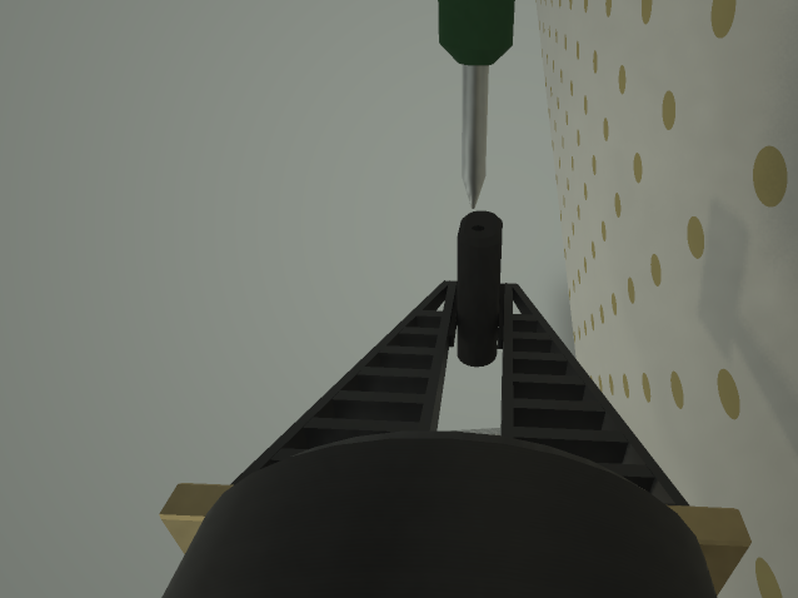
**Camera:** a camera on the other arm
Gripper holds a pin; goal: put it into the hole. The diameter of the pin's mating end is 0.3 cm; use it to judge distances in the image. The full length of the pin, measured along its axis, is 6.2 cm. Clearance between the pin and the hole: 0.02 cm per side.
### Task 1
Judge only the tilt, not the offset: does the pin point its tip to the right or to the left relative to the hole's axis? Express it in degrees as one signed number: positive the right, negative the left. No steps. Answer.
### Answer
0
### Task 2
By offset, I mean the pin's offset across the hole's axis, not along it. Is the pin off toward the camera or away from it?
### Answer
toward
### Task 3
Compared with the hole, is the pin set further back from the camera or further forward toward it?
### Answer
Further forward
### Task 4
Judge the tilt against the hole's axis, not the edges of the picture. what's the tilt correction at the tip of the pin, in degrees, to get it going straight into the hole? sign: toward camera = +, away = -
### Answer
+4°
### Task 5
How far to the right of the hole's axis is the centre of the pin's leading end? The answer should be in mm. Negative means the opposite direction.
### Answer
-1.0
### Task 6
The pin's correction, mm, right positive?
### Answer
1.0 mm
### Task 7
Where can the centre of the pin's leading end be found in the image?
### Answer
(473, 208)
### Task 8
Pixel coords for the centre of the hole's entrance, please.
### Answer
(478, 228)
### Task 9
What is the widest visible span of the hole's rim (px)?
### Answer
13 px
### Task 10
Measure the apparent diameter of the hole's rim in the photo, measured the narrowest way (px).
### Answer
5 px
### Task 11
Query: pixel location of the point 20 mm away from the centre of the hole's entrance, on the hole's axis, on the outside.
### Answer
(479, 156)
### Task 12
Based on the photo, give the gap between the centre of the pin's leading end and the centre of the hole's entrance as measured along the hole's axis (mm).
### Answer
29.8 mm
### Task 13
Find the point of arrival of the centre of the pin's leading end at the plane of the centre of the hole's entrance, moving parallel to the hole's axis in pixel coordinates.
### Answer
(470, 382)
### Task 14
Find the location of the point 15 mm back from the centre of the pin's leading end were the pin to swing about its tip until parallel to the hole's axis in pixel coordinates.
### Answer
(475, 90)
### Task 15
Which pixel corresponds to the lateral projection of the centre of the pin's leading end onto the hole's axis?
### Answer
(480, 118)
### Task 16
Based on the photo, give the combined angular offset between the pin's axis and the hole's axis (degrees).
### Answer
4°
